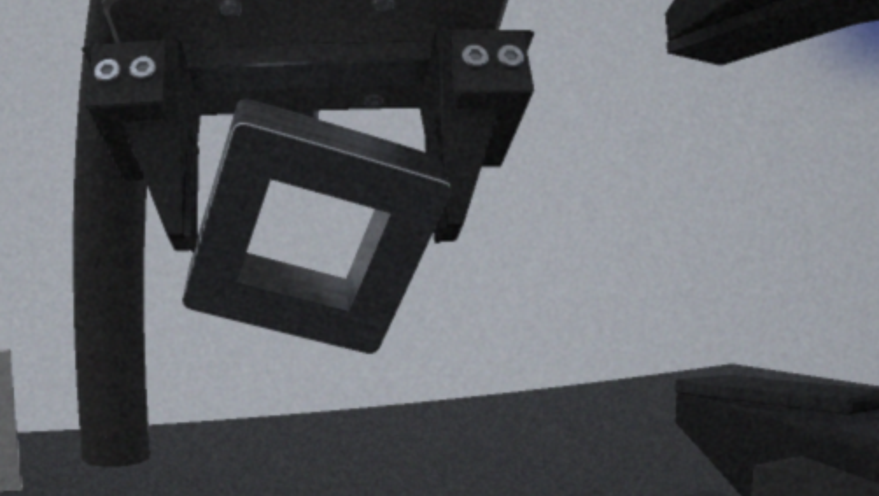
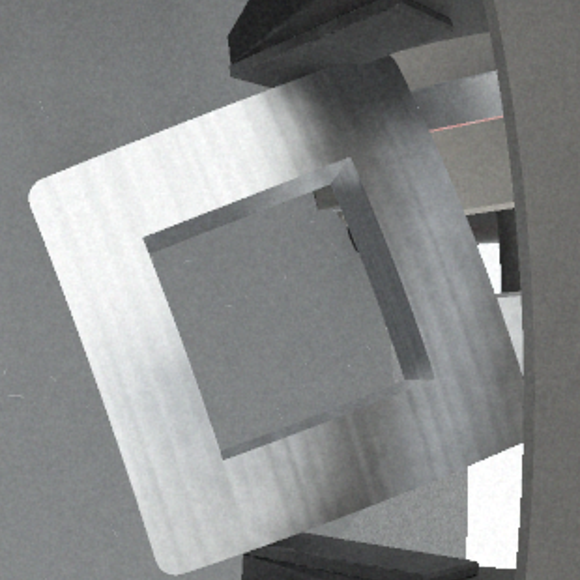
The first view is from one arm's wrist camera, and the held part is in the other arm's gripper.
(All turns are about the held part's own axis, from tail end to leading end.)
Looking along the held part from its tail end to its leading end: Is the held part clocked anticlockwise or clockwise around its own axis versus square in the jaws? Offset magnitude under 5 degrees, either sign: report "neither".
anticlockwise
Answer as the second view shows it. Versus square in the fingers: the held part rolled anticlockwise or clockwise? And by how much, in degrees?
20 degrees anticlockwise
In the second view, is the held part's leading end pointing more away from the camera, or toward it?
away
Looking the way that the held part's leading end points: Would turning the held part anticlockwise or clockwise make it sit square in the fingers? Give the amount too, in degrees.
20 degrees clockwise
